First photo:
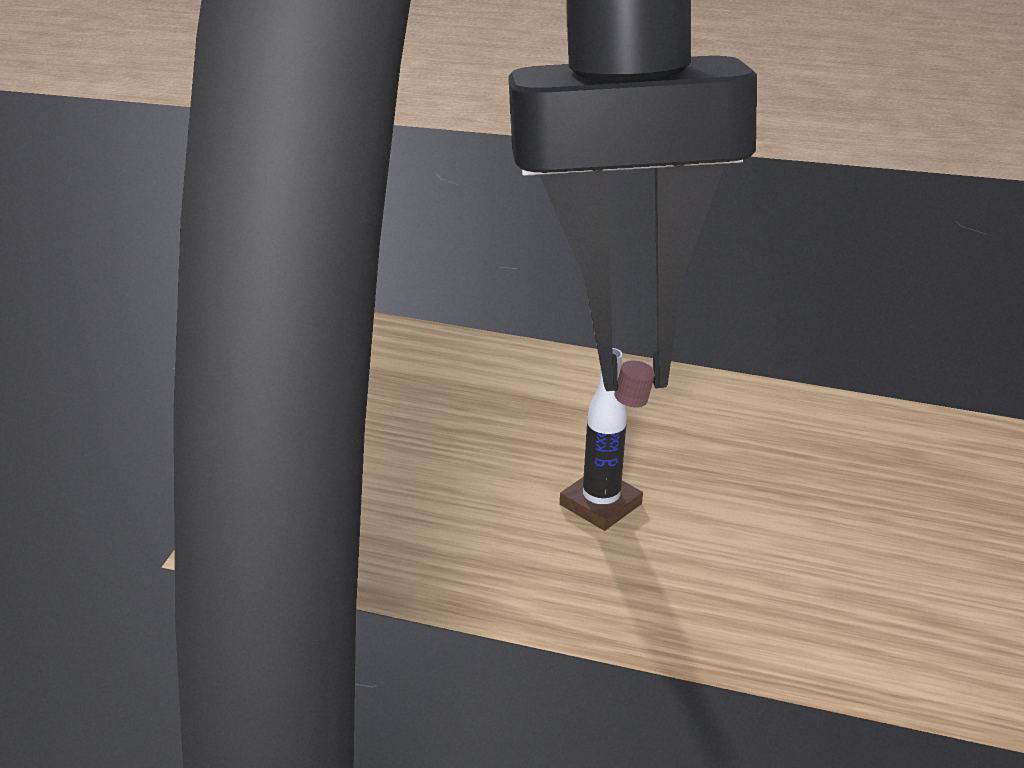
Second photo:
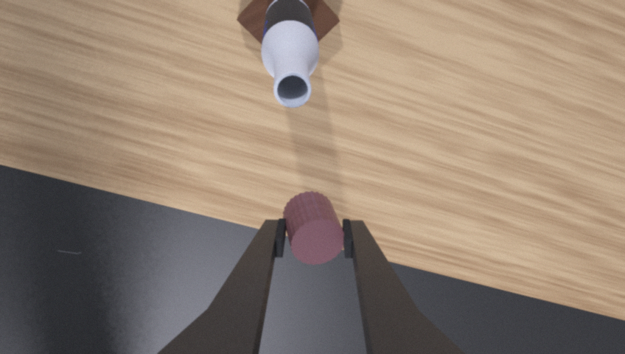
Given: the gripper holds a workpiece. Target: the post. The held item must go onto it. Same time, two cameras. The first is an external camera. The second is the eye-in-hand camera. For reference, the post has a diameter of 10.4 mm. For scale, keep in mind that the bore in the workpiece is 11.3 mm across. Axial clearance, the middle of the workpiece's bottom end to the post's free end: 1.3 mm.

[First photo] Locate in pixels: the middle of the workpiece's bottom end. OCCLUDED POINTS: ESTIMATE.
(631, 397)

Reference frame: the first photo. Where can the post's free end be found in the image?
(611, 353)

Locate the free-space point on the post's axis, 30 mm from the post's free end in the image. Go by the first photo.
(615, 300)

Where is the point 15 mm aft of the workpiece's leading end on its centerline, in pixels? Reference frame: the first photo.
(638, 370)

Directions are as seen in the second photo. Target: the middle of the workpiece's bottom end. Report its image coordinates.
(307, 213)

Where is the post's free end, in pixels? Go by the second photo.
(292, 90)

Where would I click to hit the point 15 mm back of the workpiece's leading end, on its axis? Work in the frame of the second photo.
(317, 241)

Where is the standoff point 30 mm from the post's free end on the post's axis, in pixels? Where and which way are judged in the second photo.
(295, 135)

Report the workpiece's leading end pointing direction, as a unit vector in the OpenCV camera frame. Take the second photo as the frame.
[-0.20, -0.49, 0.85]

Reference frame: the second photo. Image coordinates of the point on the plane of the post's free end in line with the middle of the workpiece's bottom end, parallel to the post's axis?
(307, 210)

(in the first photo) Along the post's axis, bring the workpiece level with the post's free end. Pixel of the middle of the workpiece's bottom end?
(630, 399)

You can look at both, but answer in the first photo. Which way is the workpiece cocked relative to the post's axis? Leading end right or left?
Left

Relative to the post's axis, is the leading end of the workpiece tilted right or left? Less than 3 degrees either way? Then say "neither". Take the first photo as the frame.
Left

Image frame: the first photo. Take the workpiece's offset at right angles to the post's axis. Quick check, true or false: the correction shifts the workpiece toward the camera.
False

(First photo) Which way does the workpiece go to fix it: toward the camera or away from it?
Away from the camera, 38.4 mm.

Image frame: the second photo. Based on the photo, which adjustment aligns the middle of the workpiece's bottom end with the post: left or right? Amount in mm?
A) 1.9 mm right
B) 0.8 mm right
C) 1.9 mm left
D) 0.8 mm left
C

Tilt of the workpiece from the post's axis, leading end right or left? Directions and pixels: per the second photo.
Left
